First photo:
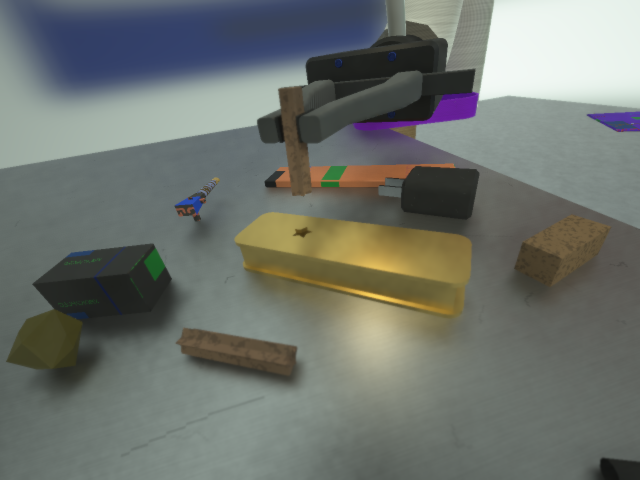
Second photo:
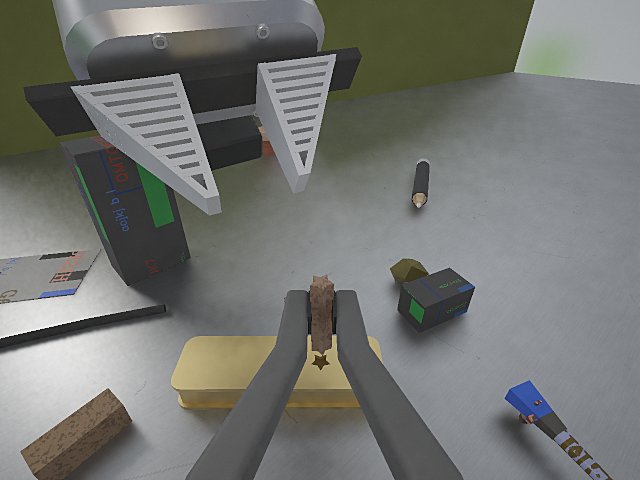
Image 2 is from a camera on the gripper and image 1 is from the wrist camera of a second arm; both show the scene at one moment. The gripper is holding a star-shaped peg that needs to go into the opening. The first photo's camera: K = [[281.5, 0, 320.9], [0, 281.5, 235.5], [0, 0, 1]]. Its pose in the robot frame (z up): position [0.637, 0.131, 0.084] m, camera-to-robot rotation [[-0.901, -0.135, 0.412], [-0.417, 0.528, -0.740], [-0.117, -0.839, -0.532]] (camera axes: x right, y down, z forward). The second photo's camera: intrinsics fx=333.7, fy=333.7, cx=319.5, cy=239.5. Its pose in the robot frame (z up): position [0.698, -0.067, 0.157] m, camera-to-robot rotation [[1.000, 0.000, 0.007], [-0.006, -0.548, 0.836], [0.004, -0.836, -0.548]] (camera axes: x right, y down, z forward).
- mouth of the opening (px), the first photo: (302, 232)
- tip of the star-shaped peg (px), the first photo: (301, 193)
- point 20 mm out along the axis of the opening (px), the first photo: (294, 192)
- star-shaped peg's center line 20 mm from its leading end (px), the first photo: (296, 147)
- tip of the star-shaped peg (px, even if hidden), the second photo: (321, 347)
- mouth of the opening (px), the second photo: (320, 361)
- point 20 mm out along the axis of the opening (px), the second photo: (320, 333)
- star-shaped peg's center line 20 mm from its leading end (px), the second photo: (321, 319)
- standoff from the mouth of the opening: 17.1 mm
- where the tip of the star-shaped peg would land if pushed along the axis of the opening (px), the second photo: (320, 370)
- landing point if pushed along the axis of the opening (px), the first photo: (307, 226)
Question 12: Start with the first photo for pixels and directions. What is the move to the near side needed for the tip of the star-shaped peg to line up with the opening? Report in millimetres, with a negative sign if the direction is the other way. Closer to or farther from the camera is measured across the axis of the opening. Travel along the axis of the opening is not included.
4.5
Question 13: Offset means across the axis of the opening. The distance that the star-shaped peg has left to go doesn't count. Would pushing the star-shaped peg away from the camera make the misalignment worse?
Yes
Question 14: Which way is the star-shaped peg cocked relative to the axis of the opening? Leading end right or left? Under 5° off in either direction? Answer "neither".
neither
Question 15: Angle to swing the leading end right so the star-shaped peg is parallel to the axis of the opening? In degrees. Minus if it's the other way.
3
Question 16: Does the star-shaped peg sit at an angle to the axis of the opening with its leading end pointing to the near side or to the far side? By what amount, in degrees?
4° to the near side
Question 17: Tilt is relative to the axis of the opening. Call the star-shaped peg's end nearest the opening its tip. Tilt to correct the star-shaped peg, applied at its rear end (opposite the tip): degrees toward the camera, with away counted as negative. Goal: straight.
4°
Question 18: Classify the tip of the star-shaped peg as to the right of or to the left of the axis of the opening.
right
